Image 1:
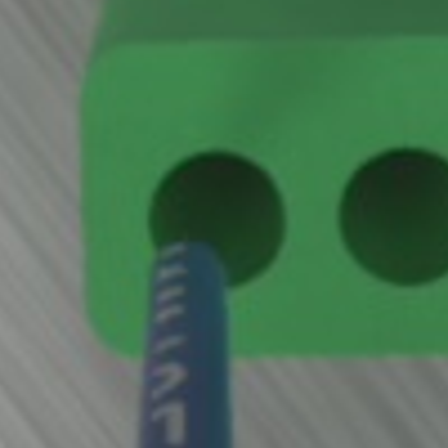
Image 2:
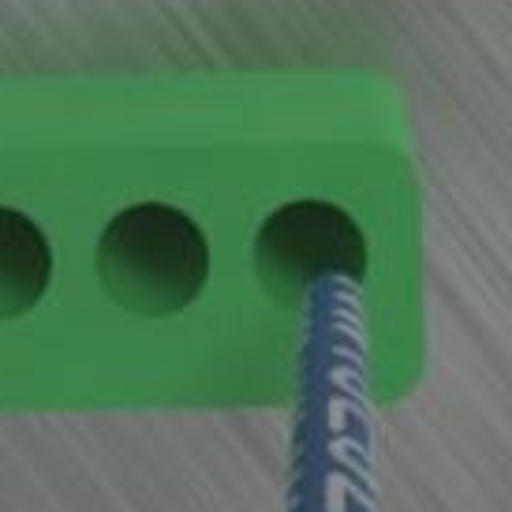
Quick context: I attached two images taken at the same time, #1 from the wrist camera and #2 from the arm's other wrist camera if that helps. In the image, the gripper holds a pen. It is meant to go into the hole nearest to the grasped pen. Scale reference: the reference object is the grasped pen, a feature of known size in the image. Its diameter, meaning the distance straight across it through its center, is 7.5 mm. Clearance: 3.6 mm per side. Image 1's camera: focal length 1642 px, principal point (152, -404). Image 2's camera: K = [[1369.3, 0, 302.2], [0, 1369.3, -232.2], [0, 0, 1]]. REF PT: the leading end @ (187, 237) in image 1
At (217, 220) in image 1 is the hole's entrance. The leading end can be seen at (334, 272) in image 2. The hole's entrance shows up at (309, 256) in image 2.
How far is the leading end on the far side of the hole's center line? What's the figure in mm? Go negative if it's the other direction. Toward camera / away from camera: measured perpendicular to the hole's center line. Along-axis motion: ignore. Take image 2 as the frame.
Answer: 0
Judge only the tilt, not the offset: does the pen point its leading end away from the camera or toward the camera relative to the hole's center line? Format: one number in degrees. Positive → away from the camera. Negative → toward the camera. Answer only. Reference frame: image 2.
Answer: 0.1
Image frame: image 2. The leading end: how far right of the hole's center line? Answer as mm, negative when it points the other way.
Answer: 3
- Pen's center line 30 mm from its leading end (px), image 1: (185, 367)
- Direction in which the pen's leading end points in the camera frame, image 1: [0.03, 0.02, 1.00]
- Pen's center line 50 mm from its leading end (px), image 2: (331, 470)
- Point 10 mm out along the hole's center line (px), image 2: (307, 284)
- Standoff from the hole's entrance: 5 mm
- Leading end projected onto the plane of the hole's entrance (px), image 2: (334, 258)
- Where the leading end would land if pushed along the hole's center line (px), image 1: (187, 218)
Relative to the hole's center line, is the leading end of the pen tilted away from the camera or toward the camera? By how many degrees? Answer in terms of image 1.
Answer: Toward, 0.1 degrees
